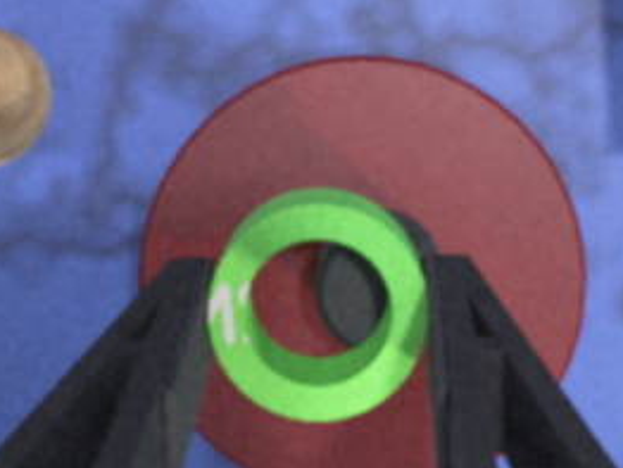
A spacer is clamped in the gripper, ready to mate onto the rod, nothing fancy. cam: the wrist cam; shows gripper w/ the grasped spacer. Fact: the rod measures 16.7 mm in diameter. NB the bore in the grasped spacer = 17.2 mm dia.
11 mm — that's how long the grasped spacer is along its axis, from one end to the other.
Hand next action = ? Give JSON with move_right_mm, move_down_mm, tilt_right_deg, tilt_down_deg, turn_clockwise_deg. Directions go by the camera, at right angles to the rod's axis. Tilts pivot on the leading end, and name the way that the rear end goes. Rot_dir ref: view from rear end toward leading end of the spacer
{"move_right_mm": 7.5, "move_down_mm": 0.7, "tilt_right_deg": -1, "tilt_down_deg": -4, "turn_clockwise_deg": 0}
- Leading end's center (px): (319, 289)
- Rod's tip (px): (380, 291)
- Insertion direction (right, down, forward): [0.01, 0.02, 1.00]
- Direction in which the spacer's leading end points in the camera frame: [-0.02, -0.05, 1.00]
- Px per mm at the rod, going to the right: 8.1
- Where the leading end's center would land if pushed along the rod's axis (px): (320, 285)
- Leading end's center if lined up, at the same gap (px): (380, 295)
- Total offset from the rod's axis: 7.5 mm
